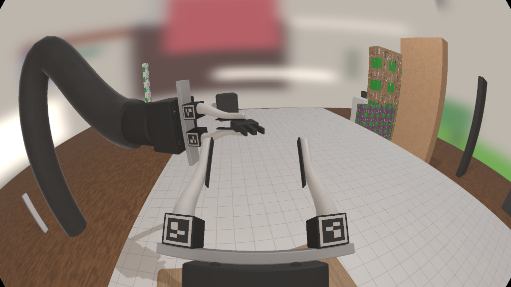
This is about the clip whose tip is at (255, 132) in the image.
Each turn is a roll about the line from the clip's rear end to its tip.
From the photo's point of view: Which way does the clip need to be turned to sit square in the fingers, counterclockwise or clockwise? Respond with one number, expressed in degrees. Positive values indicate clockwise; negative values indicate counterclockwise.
-4.0
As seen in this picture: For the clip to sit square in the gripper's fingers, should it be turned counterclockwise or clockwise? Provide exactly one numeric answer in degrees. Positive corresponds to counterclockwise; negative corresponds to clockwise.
4.0
